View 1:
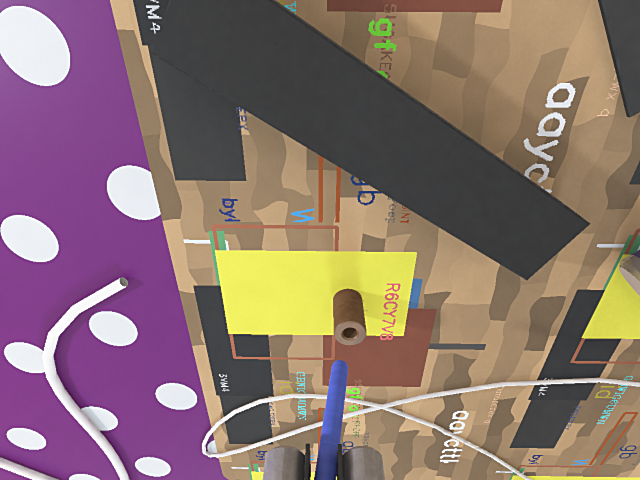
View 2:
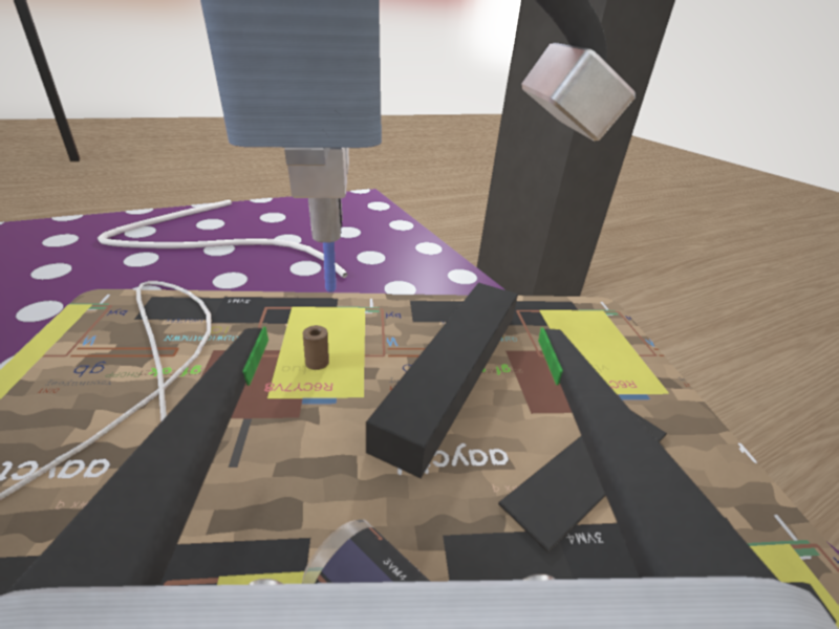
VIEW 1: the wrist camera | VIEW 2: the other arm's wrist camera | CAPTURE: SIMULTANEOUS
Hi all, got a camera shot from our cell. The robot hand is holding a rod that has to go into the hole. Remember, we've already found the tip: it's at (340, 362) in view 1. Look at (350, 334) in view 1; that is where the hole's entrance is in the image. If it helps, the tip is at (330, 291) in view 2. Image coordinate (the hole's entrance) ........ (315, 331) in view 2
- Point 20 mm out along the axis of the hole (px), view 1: (353, 372)

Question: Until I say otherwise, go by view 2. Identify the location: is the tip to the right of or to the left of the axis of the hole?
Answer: Right
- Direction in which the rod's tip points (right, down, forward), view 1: [0.15, -0.51, 0.84]
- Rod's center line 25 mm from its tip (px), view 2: (328, 247)
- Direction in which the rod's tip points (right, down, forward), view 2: [-0.04, 0.90, 0.43]
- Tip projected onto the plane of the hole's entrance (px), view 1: (338, 317)

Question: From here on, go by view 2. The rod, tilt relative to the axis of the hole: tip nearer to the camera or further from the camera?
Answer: Nearer

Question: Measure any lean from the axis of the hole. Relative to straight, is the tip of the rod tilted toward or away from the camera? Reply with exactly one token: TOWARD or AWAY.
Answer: TOWARD

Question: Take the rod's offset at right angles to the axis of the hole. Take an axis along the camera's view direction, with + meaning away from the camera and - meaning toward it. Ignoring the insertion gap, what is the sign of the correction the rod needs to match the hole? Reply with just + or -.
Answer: -

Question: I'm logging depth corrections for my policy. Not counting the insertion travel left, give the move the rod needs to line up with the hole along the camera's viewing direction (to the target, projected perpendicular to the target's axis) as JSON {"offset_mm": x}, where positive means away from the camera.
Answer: {"offset_mm": -4.0}
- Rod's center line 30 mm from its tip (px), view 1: (329, 444)
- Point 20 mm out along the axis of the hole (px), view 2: (313, 301)
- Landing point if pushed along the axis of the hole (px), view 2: (332, 326)
